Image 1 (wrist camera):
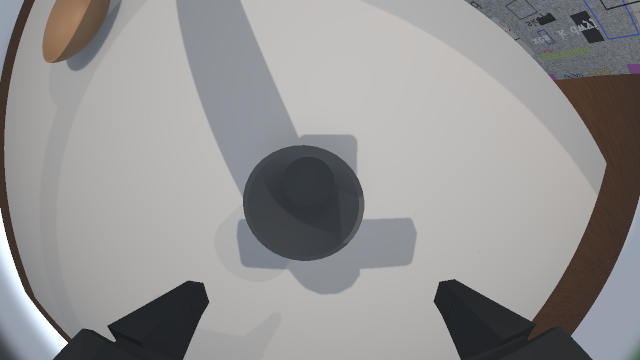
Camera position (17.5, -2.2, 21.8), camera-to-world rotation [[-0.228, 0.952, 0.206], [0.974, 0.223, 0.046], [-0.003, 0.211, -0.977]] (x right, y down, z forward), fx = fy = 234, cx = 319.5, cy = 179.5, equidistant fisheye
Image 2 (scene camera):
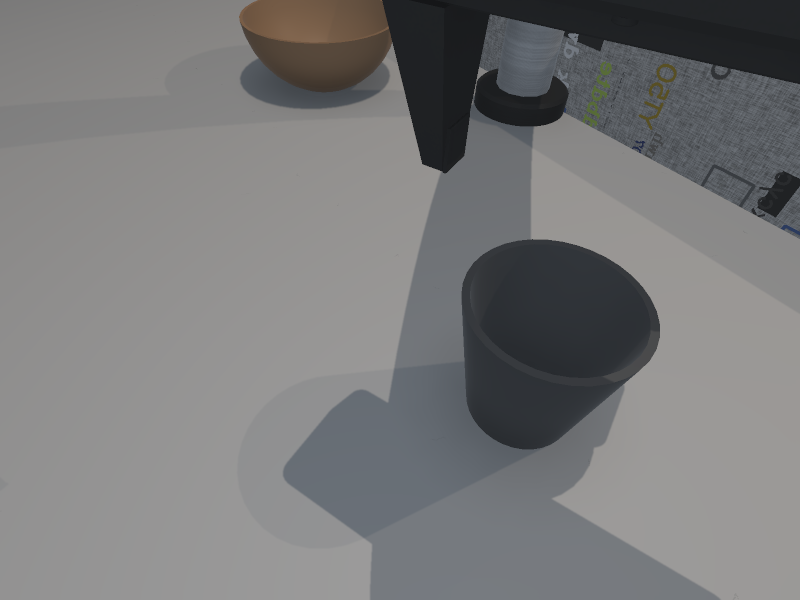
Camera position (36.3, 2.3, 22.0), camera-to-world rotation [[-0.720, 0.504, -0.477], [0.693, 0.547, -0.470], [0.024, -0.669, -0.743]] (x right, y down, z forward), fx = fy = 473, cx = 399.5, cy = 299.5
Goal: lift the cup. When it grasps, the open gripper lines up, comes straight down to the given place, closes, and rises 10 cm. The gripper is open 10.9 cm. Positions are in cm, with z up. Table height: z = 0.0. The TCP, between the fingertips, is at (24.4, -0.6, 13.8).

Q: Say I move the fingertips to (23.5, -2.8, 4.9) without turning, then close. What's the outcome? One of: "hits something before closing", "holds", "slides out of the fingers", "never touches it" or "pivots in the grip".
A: holds

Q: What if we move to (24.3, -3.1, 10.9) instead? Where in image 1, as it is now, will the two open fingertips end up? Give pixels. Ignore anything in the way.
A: (188, 246) and (376, 252)

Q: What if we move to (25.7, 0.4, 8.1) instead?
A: (252, 259) and (407, 257)

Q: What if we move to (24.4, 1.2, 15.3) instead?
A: (231, 325) and (476, 310)

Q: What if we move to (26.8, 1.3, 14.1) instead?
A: (238, 337) and (445, 328)

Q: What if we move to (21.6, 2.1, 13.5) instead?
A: (267, 256) and (493, 242)

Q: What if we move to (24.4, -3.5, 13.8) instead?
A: (156, 272) and (380, 287)

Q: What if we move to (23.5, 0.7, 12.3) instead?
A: (241, 268) and (450, 261)

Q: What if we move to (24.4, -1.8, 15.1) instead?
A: (172, 300) and (425, 308)
